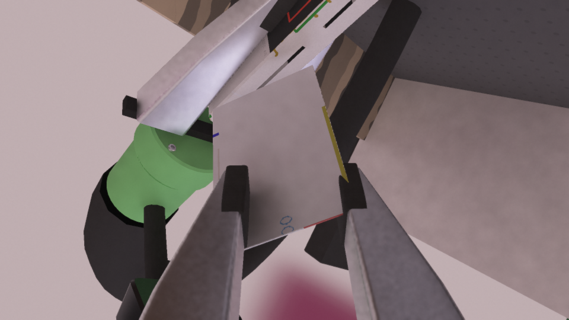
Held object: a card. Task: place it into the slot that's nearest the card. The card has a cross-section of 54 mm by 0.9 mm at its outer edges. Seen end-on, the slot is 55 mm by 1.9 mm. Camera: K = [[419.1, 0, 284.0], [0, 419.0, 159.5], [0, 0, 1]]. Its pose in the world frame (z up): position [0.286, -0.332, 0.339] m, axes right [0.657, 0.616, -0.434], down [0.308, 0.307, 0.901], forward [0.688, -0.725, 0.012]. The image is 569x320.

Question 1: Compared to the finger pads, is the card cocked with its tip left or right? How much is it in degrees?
Left, 6 deg
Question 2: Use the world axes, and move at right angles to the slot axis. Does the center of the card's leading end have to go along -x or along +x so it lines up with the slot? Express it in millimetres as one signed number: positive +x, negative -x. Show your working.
Move right ≈ 3.7 mm, along [0.62, 0.55, -0.55]
Move farther from the camera ≈ 5.7 mm, along [0.78, -0.44, 0.44]
x: 3.7 × 0.62 + 5.7 × 0.78 = 6.7 mm
=> +6.7
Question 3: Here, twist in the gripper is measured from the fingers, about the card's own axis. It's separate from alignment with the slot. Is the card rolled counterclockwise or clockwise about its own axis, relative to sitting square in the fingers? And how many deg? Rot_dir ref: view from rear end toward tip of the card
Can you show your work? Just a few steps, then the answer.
Across its tip, its midline runs from (215, 108) to (310, 66)
Square in the fingers, that would run from (208, 92) to (313, 83)
So it's rolled about 23° counterclockwise
=> Counterclockwise, 23 deg
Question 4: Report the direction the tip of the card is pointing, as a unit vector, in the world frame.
[0.18, -0.80, -0.58]
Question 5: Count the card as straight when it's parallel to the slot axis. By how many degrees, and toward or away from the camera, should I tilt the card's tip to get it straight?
14 degrees, toward the camera.
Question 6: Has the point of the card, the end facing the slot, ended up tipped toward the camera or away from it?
Away from it
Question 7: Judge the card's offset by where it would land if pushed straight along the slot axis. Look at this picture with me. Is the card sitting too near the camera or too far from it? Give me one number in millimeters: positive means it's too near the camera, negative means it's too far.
+5.7 mm
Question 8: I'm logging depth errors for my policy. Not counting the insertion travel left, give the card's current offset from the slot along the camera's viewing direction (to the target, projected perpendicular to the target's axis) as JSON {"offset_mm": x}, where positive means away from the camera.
{"offset_mm": -5.7}
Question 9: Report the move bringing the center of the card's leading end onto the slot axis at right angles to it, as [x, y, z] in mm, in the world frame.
[6.8, -0.5, 0.5]
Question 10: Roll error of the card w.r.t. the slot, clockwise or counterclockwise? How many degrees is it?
Clockwise, 28 deg
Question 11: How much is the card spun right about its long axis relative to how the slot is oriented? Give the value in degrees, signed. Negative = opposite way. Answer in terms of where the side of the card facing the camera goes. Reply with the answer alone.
+28
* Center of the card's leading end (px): (261, 88)
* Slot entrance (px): (268, 80)
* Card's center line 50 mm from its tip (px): (272, 161)
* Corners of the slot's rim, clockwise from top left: (236, 108), (301, 46), (304, 48), (239, 109)
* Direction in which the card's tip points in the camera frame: [-0.12, -0.71, 0.69]
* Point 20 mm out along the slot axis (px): (272, 111)
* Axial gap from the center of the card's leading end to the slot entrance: 9.2 mm
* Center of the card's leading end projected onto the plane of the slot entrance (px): (259, 73)
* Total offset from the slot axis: 6.8 mm
